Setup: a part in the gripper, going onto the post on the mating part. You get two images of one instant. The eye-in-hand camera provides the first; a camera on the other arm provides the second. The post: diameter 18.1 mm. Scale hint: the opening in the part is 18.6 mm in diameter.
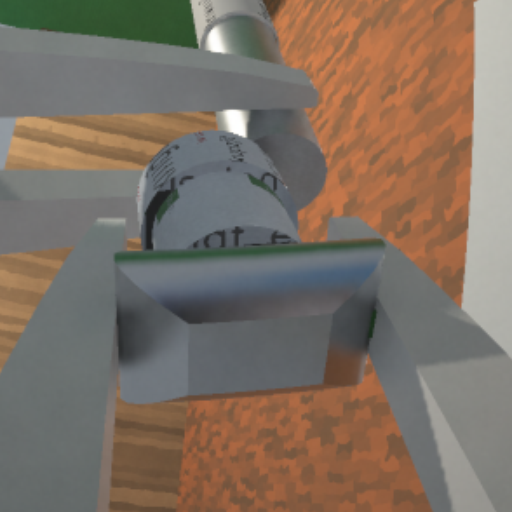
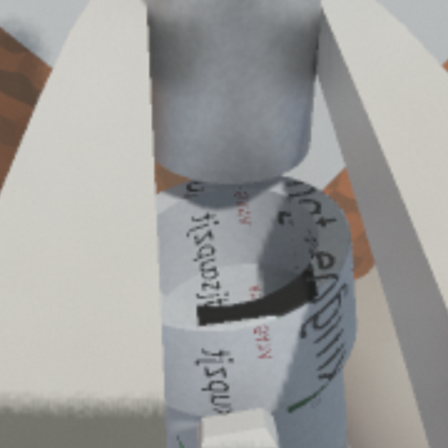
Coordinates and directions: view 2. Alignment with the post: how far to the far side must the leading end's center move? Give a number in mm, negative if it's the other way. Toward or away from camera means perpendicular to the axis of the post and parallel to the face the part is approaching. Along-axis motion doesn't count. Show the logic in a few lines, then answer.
View 2: leading end at [226, 242], post at [227, 139]
View 1: leading end at [209, 197], post at [278, 176]
Let g be the gap along the axis, d the offset away from view 2's camera, and s the offset to the right in view 2
s ≈ 0.5 mm
In view 2 it looks 10.7 mm out along the axis: 0.86 g - 0.51 d = 10.7
In view 1 it looks -12.4 mm across the axis (right is positive): 0.98 d + 0.22 s = -12.4
Solving: g = 4.9 mm, d = -12.8 mm
Final answer: 12.8
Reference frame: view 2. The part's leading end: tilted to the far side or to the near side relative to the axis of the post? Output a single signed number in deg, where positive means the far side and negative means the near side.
-4
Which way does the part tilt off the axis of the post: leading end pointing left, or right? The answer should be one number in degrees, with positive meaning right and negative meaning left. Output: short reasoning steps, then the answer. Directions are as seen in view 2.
Leading end at [226, 242]
20 mm back along its center line: [246, 372]
If it were straight, that would be at [217, 381]
The difference has a component of 29.1 px right
At about 9.04 px/mm, that's 29.1 / 9.04 = 3.2 mm
Its rear end leans asin(3.2 / 20) = 9° that way, so its leading end points left
Final answer: -9
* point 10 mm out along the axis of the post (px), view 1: [287, 209]
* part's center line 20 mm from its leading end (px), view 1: [227, 255]
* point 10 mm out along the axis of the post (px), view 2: [223, 213]
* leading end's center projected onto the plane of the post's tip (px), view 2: [228, 204]
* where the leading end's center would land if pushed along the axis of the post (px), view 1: [207, 181]
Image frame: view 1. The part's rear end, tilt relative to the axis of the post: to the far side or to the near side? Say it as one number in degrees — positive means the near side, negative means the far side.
9
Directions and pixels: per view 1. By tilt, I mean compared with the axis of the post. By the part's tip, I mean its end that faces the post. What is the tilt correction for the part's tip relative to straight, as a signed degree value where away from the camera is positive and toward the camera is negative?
-9°
